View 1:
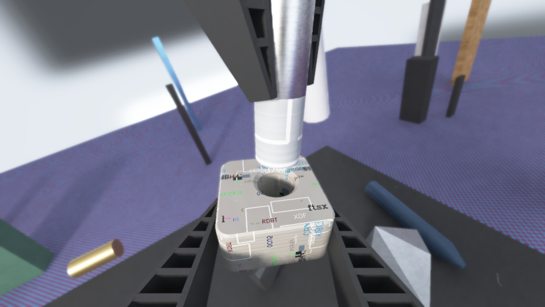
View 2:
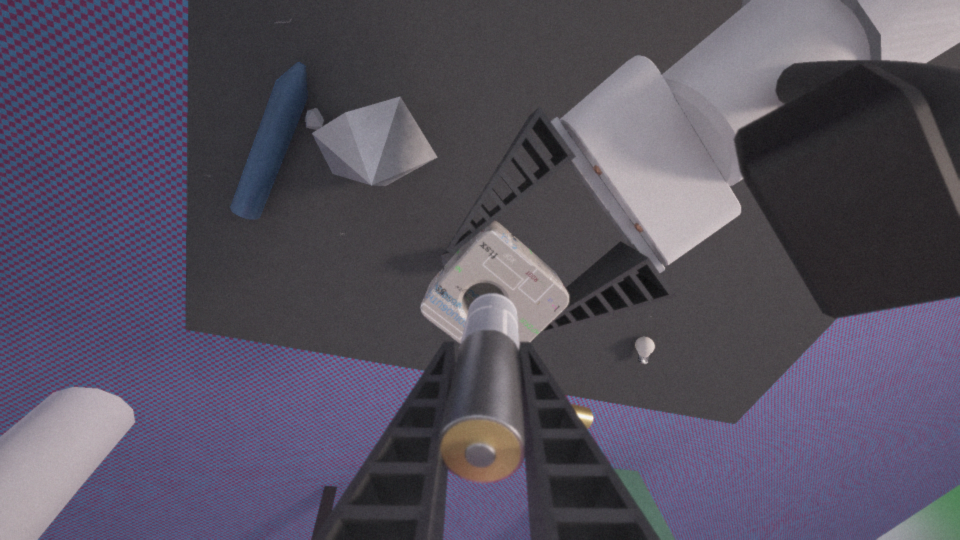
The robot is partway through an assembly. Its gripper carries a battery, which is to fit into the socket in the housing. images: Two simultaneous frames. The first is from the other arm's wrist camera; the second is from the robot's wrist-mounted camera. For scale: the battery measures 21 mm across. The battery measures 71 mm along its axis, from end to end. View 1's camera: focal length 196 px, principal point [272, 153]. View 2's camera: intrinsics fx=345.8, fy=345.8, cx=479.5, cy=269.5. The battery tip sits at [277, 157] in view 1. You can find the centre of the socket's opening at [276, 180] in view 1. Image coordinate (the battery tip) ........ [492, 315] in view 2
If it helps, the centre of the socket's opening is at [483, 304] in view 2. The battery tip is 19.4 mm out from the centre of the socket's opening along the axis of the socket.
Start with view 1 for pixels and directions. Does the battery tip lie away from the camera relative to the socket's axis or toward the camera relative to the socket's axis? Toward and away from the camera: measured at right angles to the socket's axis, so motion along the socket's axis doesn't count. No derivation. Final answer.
Toward

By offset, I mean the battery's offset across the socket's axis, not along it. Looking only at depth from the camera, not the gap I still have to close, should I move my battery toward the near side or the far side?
Toward the far side.

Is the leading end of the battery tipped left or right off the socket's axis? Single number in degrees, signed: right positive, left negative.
-1.2

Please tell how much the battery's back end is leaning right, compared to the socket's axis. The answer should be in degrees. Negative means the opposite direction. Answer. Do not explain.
1.2

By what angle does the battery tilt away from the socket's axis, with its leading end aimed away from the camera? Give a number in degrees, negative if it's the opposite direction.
-3.2

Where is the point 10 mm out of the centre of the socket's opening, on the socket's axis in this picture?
[276, 166]

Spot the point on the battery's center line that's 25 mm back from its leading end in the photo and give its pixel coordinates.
[279, 105]

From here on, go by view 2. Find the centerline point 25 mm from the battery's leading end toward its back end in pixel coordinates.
[489, 347]

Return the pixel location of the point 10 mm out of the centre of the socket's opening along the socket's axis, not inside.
[483, 313]

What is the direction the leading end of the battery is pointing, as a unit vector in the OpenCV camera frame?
[0.07, -0.34, 0.94]

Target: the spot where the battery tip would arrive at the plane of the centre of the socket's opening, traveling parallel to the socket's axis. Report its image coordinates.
[491, 297]

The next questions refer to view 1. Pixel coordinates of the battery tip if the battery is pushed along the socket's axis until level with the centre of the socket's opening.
[277, 187]

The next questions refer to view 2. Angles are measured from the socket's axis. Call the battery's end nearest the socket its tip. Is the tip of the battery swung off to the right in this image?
Yes.

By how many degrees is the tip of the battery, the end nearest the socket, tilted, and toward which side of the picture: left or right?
3.2° to the right

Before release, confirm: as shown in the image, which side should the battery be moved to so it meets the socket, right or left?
Left

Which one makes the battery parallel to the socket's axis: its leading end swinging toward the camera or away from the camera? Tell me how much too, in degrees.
1.0° away
